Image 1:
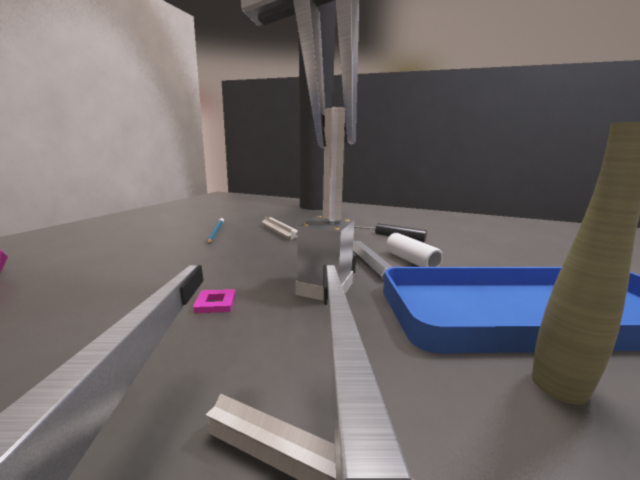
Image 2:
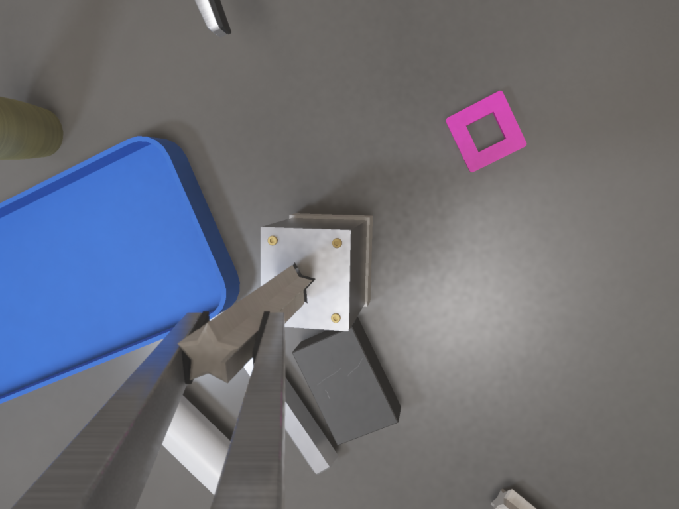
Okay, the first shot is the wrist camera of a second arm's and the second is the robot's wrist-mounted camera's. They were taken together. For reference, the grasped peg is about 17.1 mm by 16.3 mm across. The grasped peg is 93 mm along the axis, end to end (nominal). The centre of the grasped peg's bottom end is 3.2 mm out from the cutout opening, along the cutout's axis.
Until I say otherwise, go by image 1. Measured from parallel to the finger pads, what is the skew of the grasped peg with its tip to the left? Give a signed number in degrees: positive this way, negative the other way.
10
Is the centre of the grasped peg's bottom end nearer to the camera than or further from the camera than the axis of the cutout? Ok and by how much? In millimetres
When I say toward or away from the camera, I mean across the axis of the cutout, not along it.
nearer, 0.2 mm
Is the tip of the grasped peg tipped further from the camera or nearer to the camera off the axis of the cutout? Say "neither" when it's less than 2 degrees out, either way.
neither
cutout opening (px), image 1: [332, 222]
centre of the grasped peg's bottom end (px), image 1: [332, 219]
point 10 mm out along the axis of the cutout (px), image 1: [333, 211]
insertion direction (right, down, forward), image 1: [-0.02, 0.96, 0.29]
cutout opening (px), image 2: [294, 284]
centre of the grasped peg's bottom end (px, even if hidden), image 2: [292, 285]
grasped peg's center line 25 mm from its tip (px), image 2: [276, 298]
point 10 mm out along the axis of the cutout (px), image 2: [288, 289]
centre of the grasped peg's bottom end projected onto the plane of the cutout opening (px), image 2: [294, 284]
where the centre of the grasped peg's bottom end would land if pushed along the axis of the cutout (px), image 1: [332, 222]
